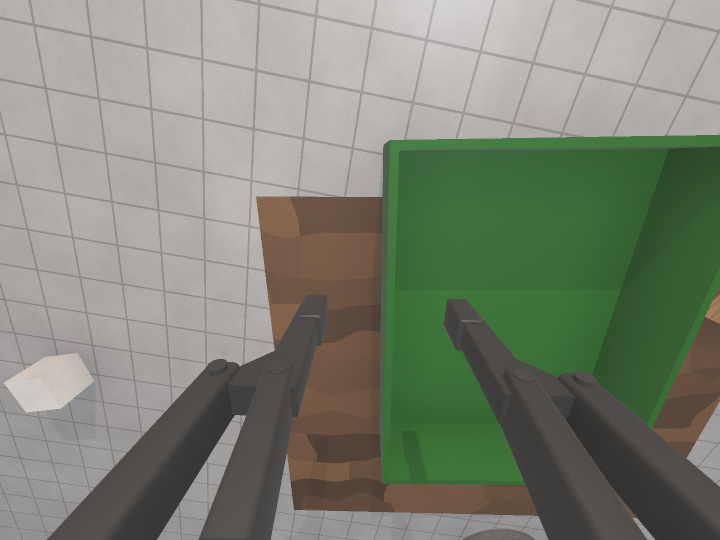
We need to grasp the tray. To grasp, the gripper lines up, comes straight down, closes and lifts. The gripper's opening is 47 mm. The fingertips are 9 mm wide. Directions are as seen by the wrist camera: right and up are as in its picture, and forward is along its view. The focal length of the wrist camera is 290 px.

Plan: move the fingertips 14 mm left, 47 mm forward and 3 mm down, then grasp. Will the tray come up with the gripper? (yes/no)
yes
